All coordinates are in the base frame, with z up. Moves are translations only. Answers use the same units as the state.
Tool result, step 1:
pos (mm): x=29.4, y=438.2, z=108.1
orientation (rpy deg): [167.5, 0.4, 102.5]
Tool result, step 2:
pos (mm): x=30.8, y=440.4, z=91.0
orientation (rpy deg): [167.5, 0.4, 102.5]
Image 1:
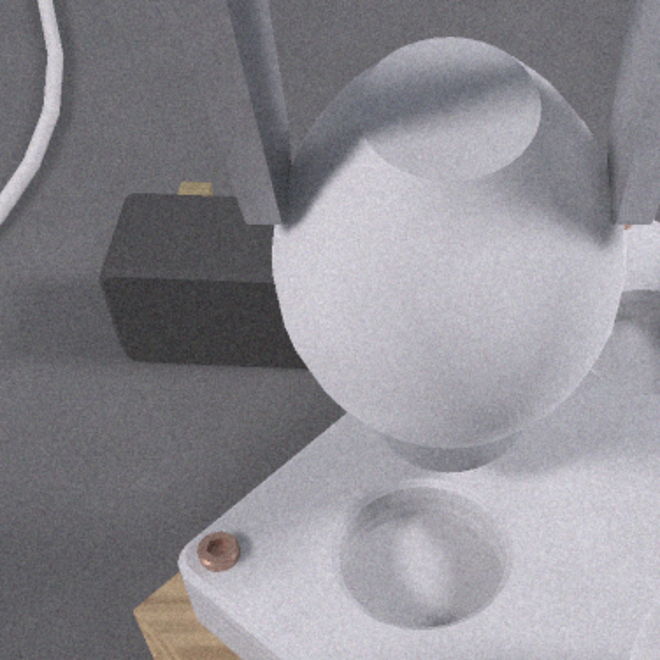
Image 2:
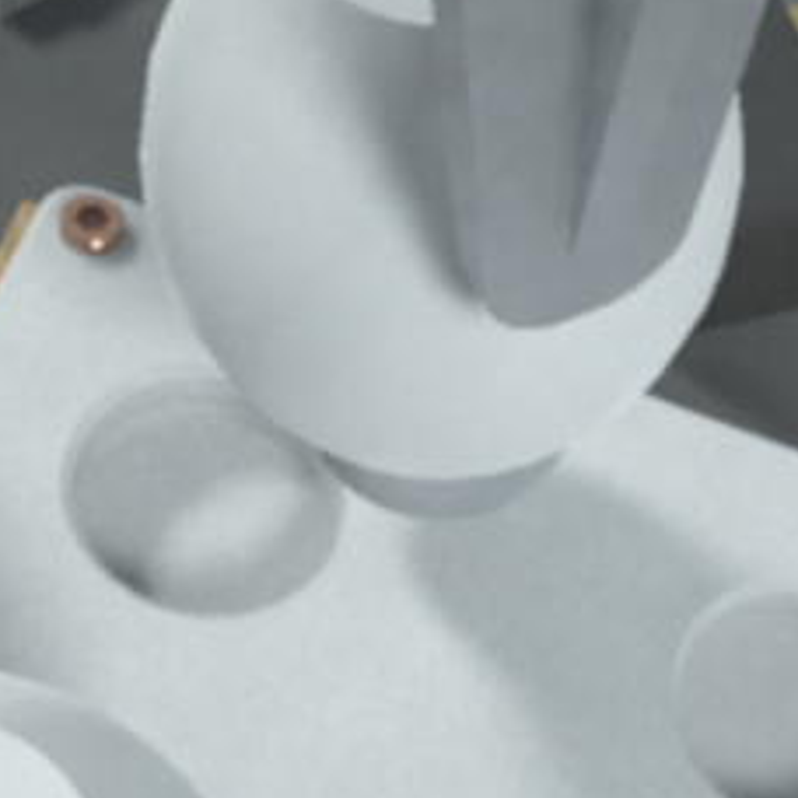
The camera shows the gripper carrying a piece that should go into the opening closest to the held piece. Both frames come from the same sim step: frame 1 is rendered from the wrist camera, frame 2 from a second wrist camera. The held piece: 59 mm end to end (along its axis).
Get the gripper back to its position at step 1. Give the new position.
x=29.4, y=438.2, z=108.1
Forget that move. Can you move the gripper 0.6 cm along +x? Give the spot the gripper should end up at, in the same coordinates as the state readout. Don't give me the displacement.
x=36.8, y=440.4, z=91.0
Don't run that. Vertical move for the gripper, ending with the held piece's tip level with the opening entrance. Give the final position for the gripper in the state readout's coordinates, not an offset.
x=30.8, y=440.4, z=80.1
